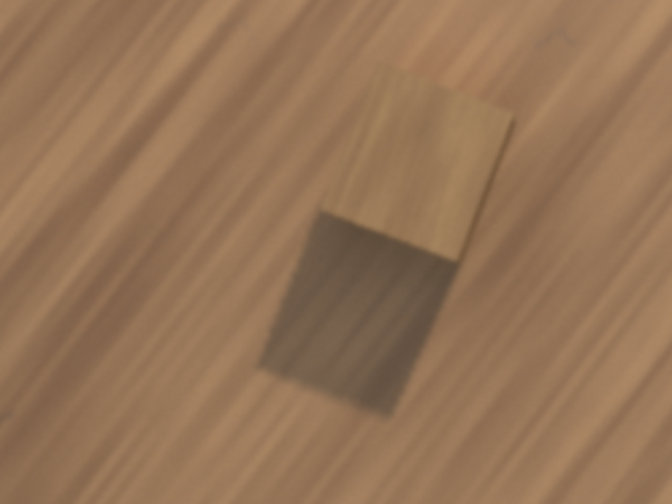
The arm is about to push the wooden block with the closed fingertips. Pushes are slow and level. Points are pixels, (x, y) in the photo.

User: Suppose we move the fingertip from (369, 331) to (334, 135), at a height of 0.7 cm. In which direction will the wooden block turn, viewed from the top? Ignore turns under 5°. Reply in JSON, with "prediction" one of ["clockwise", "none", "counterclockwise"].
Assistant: {"prediction": "clockwise"}
